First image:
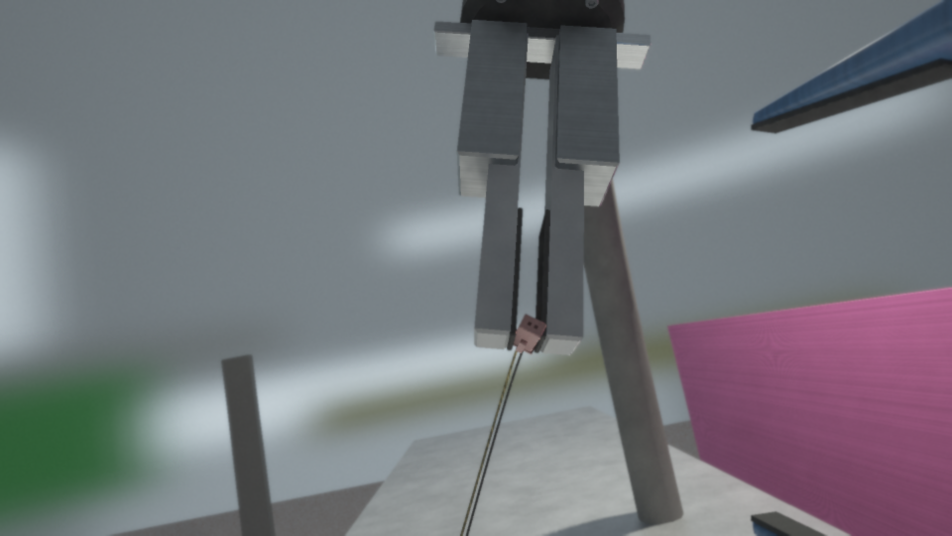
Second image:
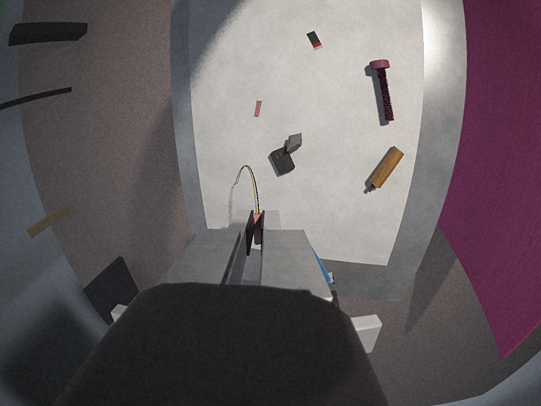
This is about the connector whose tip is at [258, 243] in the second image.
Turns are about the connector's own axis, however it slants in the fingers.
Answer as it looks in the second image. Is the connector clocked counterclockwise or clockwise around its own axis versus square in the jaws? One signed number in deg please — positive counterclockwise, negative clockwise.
22.9

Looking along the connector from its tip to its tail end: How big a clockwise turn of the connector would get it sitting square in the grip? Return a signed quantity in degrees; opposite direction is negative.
-22.9

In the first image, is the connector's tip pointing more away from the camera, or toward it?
toward

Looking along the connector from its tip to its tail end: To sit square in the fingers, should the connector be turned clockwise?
no

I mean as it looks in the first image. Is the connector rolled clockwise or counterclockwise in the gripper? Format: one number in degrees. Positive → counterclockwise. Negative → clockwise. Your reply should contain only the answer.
-22.9
